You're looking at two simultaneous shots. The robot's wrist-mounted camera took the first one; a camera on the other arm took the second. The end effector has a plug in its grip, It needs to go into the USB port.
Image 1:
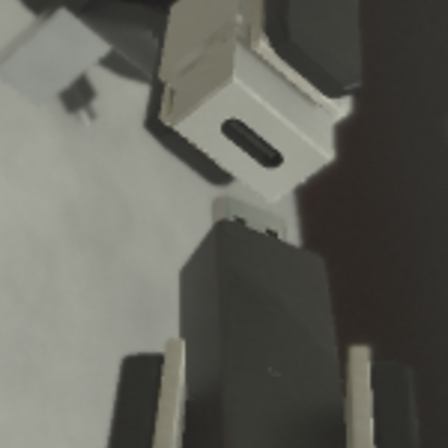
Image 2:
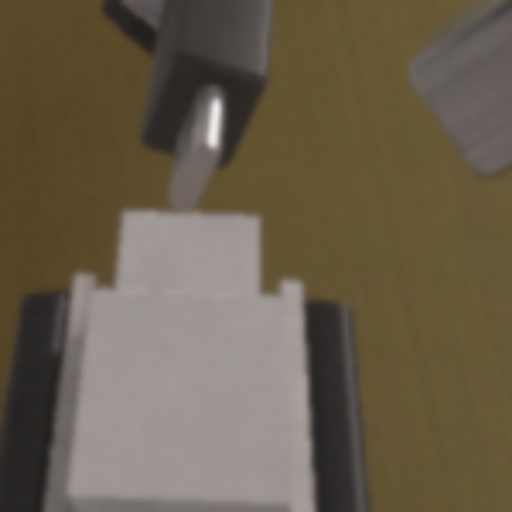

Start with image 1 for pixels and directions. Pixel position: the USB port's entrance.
[252, 143]
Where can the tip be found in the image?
[248, 212]
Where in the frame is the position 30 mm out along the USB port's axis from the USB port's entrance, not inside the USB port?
[238, 367]
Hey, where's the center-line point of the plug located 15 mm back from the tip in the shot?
[256, 328]
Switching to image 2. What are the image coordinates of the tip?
[194, 180]
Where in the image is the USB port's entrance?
[188, 286]
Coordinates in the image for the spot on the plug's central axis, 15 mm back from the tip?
[209, 51]
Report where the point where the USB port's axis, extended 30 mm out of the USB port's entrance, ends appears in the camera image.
[199, 28]
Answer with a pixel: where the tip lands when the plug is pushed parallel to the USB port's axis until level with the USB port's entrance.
[189, 286]
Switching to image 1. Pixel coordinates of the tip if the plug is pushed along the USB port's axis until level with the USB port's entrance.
[252, 143]
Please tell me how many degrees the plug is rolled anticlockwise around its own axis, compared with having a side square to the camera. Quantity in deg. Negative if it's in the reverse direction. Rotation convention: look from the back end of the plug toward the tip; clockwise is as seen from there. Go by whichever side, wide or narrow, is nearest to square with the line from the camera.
-33
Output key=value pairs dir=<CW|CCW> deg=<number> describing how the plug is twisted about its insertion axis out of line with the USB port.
dir=CCW deg=15
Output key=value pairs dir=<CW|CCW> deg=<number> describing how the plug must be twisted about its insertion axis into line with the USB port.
dir=CW deg=15
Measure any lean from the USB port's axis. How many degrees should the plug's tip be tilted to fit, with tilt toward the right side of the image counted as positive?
5°
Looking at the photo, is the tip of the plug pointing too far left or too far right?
It's pointing too far left.
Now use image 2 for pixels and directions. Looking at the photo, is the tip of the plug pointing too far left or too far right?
It's pointing too far left.
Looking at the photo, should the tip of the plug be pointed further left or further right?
It should be pointed further right.
